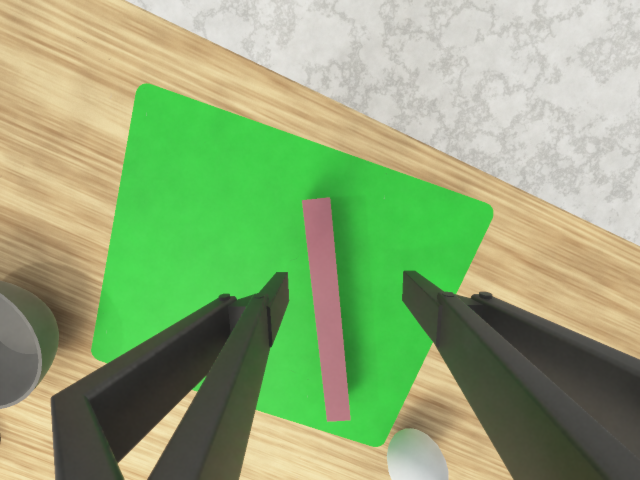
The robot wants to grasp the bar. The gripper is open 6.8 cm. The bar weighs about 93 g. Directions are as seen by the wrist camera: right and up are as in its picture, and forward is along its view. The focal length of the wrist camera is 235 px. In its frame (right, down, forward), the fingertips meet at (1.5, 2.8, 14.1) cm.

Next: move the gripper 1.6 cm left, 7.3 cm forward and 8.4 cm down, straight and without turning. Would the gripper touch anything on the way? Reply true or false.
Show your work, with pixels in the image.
Path of the gripper's tip: (345, 286) to (319, 363)
Height above the table: 6.7 cm to 1.1 cm
Nothing is in the way.
Answer: false

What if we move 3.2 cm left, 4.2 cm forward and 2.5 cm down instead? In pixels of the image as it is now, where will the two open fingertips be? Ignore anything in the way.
(254, 307) and (341, 307)

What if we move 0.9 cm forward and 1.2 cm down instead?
(290, 302) and (397, 301)

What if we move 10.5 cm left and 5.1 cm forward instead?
(169, 274) and (251, 273)

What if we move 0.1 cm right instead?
(289, 287) and (403, 286)
